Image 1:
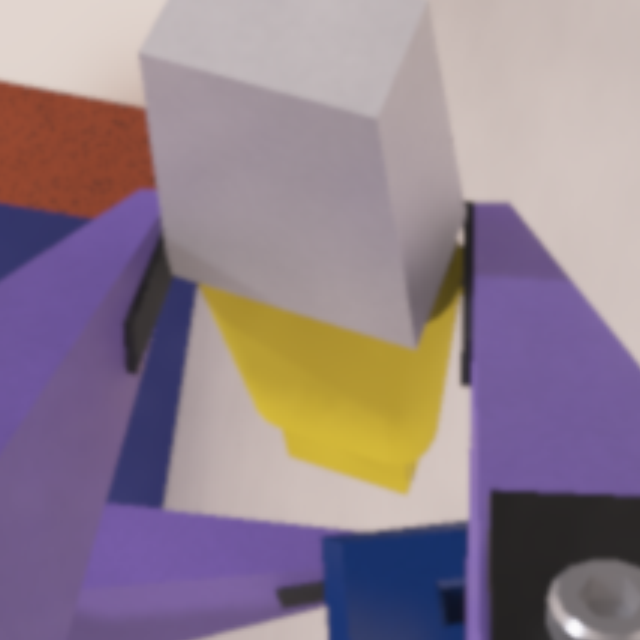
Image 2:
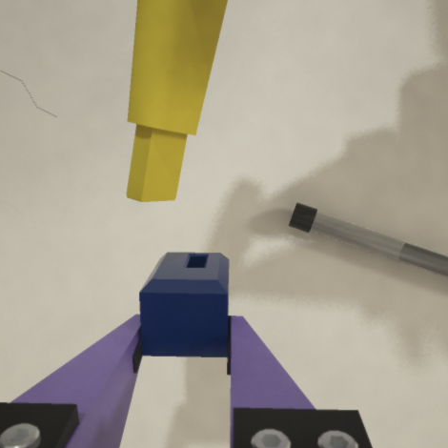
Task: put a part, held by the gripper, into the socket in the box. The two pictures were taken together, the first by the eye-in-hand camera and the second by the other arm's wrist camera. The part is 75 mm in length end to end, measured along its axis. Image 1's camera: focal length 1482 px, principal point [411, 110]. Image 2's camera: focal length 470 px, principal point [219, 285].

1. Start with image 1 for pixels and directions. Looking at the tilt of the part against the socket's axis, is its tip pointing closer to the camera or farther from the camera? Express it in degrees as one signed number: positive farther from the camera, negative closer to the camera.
11

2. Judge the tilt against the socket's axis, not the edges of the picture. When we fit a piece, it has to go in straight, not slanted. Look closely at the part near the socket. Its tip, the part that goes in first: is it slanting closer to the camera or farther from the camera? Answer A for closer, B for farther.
B

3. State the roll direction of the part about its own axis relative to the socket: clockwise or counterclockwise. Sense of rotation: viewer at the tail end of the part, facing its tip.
clockwise

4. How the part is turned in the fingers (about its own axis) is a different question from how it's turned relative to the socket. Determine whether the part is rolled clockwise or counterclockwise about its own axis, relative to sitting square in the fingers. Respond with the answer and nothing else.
clockwise

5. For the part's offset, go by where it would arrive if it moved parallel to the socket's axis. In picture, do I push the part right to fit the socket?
Yes

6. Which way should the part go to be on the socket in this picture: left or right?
right

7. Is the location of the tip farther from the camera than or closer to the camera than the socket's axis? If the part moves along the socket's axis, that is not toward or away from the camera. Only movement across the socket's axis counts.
farther

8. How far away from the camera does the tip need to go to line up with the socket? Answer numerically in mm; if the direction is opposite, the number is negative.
-7.3

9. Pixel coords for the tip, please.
[354, 460]

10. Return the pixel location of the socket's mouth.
[505, 596]

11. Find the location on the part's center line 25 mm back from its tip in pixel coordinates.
[338, 361]

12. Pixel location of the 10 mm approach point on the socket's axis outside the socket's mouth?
[506, 551]

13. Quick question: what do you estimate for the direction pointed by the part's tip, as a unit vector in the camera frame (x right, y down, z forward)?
[0.02, 0.55, 0.83]

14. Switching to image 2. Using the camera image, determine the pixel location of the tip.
[151, 199]

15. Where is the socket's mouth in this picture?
[196, 260]

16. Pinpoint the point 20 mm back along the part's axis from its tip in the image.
[167, 101]

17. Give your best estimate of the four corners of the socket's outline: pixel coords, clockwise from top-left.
[190, 254], [206, 254], [203, 267], [185, 267]

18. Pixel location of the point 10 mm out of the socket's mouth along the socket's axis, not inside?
[196, 221]

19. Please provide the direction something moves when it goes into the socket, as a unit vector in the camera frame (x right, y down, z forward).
[-0.01, 0.96, 0.30]

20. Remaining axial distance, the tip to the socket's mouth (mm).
17.1 mm

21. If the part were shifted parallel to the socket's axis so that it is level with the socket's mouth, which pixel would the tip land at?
[154, 275]

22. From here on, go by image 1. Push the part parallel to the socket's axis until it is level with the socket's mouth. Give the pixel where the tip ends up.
[363, 542]

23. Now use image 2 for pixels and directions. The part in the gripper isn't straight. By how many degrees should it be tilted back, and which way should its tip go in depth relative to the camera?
2°, tip toward the camera
